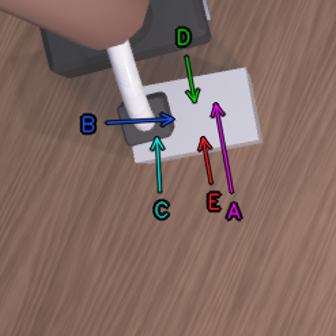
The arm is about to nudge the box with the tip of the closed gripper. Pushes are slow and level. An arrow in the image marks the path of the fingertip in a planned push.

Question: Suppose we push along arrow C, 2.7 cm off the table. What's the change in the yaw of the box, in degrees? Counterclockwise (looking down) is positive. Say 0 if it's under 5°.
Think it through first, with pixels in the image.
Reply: The push goes from (160, 191) to (156, 138).
In the image, it goes mostly up.
The center of mass is at (195, 117).
The push's line passes left of the center of mass.
Pushing up, left of the center of mass, turns it clockwise.
Answer: -19
